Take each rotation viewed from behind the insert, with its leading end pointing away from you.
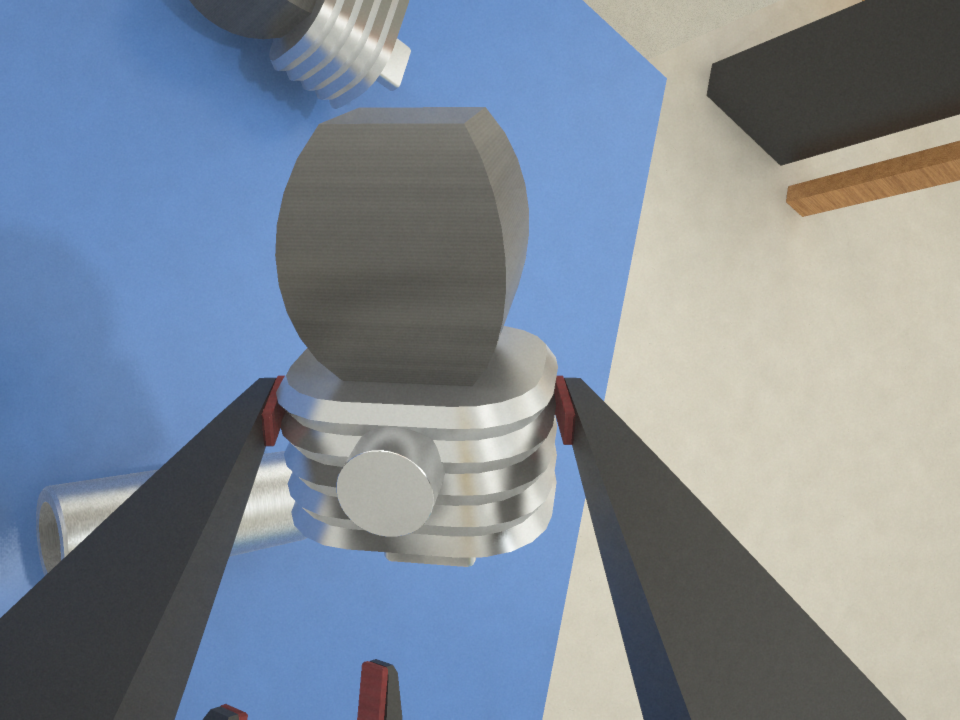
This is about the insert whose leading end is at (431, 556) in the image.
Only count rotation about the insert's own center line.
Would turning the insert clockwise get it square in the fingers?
No
